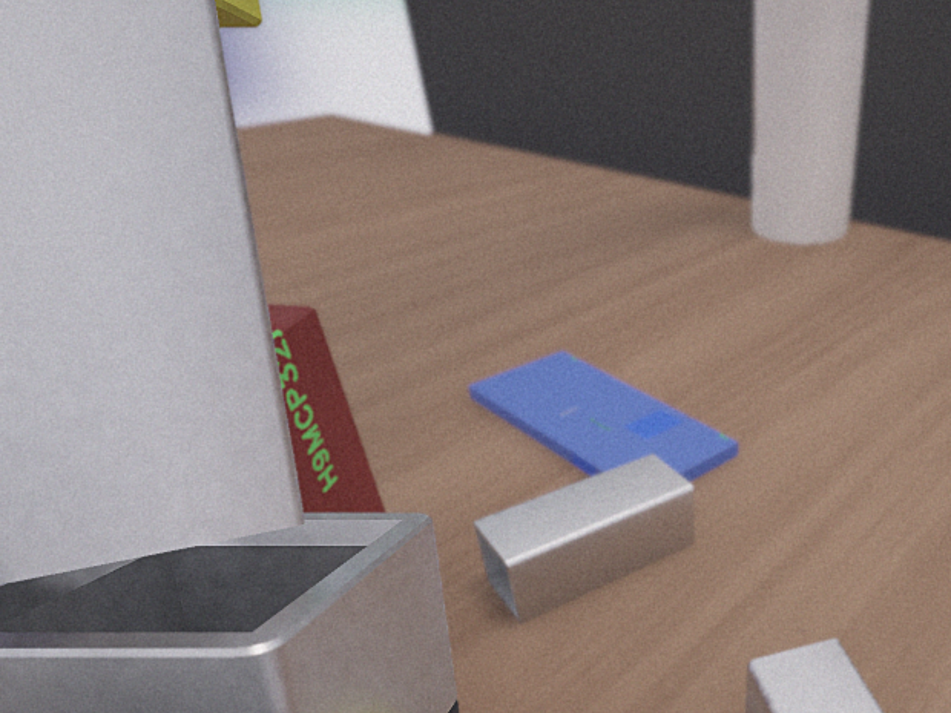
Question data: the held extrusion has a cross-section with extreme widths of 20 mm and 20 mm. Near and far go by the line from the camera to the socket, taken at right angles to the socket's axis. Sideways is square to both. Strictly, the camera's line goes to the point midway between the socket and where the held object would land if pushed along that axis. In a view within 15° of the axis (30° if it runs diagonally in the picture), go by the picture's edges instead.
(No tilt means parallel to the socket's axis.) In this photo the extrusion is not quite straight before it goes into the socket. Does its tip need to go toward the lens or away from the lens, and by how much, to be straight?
Away from the lens, 7°
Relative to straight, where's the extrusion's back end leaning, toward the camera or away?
It's leaning away from the camera.
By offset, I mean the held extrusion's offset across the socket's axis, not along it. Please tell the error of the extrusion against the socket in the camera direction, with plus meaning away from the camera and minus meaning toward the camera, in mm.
-1 mm
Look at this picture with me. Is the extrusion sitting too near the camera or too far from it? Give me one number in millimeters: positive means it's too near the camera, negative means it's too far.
+1 mm
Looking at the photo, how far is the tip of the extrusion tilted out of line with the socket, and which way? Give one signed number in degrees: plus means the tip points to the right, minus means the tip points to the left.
-2°
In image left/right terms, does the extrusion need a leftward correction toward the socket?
No
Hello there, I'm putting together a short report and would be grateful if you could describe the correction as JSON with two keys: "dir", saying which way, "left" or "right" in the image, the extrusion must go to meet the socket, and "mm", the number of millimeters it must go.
{"dir": "right", "mm": 5}
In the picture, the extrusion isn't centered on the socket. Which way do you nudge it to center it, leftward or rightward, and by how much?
Rightward, 5 mm
